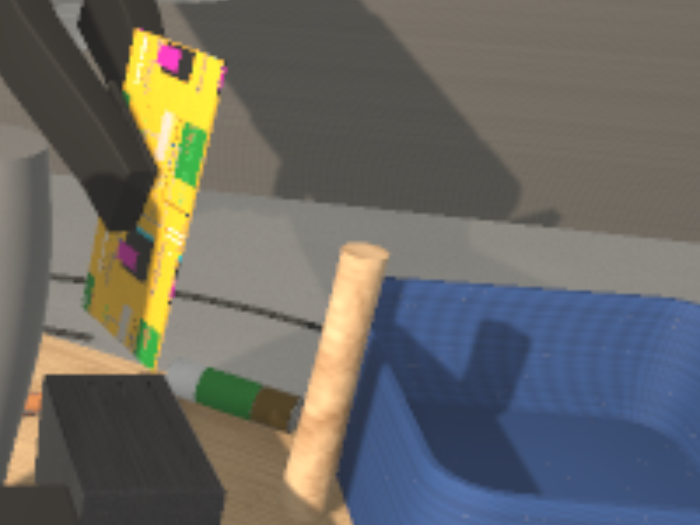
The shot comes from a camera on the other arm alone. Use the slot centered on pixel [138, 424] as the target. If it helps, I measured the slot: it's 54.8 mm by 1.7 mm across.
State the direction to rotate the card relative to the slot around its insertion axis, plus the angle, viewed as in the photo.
clockwise, 11°
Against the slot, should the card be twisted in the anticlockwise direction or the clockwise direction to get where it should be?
clockwise
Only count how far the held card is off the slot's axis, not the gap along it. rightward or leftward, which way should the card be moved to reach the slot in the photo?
rightward
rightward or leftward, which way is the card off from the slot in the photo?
leftward
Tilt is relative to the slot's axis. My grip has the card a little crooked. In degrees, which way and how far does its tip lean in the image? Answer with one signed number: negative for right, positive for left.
4°
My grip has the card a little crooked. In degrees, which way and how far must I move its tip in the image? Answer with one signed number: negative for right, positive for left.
-4°
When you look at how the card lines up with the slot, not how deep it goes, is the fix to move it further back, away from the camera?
No
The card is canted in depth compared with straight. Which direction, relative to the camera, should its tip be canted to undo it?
Away from the camera
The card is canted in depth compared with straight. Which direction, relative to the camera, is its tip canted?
Toward the camera
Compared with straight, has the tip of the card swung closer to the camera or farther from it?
closer
